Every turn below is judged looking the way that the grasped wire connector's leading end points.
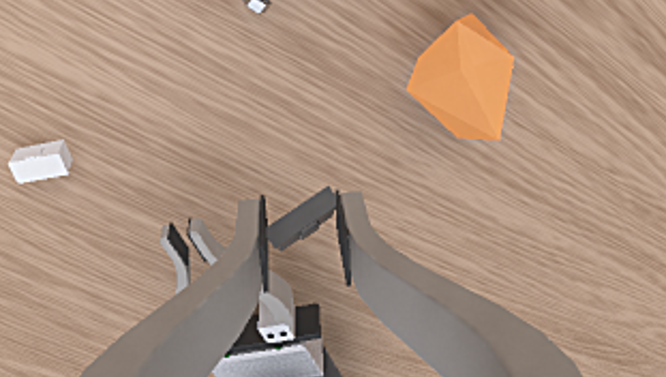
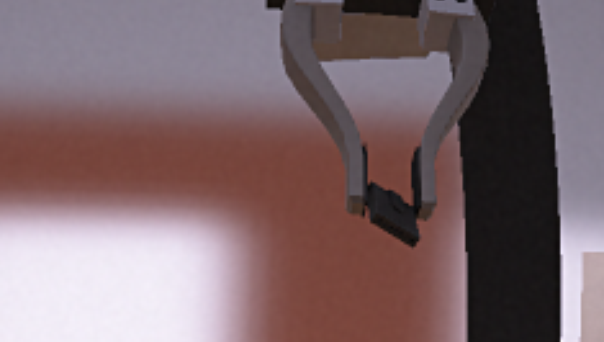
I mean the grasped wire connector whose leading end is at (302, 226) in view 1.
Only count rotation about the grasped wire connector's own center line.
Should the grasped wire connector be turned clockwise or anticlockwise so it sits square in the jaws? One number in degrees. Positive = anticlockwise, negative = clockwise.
-30.1
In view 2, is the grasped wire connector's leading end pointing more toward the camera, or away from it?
Toward
